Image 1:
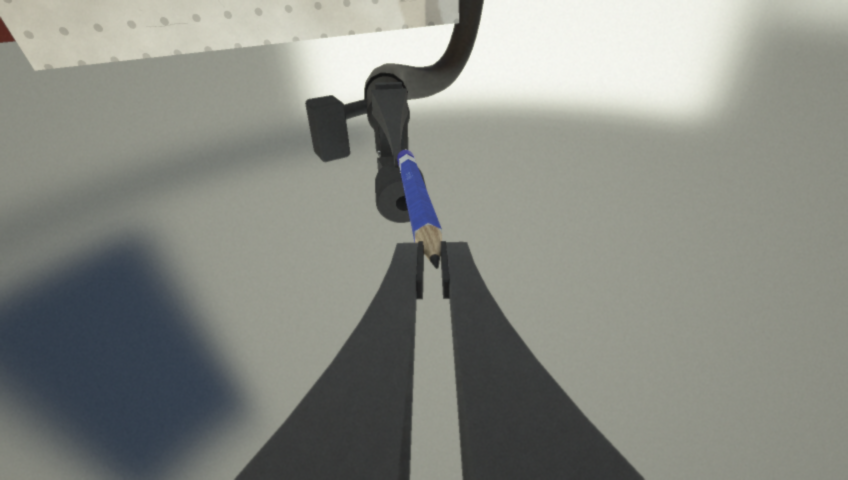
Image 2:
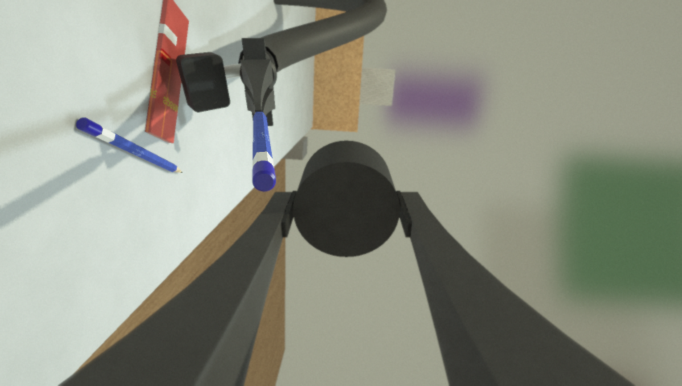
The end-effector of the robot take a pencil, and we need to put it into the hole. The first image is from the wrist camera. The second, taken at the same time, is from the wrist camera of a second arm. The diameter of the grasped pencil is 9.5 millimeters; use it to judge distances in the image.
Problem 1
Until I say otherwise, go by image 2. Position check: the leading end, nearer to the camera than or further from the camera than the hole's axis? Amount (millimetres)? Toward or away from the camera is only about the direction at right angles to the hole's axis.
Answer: Further, 11.8 mm
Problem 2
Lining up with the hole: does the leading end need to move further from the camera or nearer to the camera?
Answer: Nearer
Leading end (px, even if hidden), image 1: x=405, y=157
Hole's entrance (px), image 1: x=404, y=203
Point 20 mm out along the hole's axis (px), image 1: x=407, y=220
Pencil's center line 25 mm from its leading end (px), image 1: x=408, y=167
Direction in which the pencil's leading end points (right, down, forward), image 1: [-0.11, -0.37, 0.92]
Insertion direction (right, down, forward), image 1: [-0.13, -0.59, 0.80]
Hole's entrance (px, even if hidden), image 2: x=348, y=184
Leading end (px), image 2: x=264, y=182
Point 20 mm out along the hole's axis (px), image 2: x=348, y=167
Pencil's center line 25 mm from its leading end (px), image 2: x=262, y=161
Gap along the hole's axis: 6.1 mm
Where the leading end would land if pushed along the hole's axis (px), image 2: x=260, y=188
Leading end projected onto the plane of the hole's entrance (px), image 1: x=404, y=153
